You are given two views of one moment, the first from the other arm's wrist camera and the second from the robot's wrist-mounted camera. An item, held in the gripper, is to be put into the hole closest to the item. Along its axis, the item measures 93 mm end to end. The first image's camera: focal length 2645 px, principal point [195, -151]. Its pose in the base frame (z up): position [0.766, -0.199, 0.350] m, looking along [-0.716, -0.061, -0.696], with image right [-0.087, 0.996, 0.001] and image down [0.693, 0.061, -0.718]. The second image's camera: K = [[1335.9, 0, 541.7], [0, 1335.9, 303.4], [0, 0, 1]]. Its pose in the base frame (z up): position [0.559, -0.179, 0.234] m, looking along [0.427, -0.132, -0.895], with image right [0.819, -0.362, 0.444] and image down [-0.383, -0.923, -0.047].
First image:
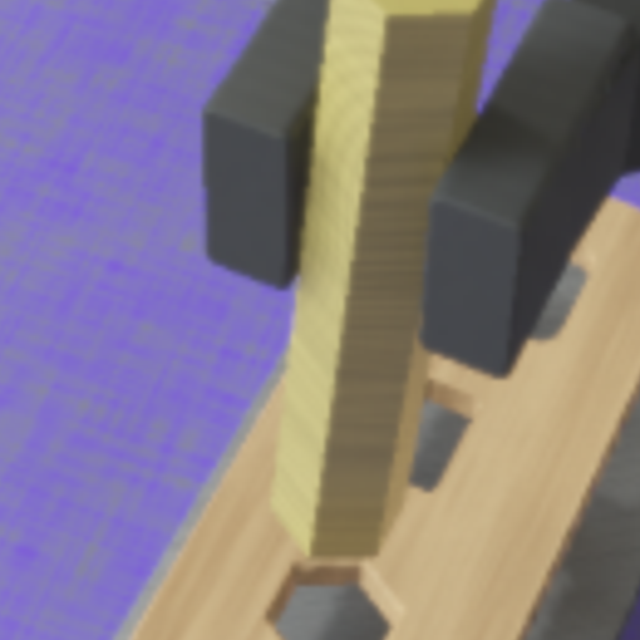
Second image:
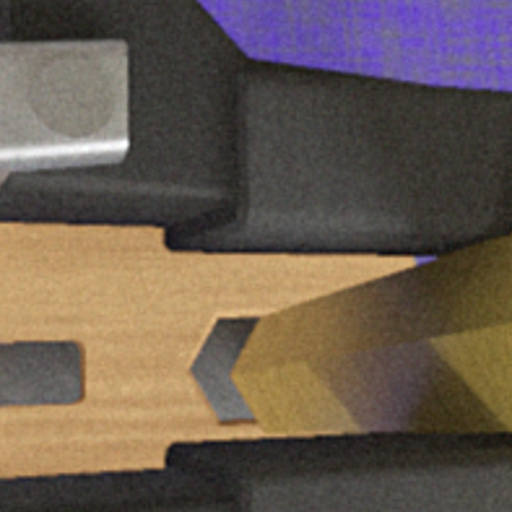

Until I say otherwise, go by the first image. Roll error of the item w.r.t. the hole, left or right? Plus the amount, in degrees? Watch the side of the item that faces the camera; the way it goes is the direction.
0°
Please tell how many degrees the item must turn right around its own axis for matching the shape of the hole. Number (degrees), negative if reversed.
0
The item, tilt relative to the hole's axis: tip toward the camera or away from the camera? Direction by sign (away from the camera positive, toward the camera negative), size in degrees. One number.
0
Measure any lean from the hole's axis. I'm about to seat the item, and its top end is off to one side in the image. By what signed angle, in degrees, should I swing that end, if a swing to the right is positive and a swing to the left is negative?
-2°
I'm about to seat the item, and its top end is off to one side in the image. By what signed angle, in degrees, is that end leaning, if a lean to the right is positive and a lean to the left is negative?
2°
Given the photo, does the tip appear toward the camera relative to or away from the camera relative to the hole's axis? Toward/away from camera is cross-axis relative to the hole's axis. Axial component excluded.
Away
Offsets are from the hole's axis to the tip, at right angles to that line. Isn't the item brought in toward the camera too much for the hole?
No
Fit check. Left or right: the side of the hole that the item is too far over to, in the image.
Left
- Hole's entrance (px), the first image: [335, 613]
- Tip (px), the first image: [337, 506]
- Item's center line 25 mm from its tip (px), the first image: [356, 382]
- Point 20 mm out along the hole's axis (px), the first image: [341, 524]
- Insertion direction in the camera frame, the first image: [0.00, 0.72, 0.70]
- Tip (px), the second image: [296, 373]
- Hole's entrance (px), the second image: [251, 367]
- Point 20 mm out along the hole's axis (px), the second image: [293, 366]
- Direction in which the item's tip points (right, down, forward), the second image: [-0.43, 0.09, 0.90]
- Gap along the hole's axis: 22.7 mm
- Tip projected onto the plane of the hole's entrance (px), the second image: [247, 373]
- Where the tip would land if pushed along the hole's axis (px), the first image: [330, 608]
